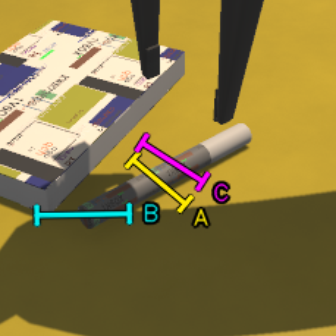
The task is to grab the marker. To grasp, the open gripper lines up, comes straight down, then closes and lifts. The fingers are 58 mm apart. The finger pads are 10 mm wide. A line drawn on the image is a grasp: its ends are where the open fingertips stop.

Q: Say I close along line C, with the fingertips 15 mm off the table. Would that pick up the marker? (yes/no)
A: no
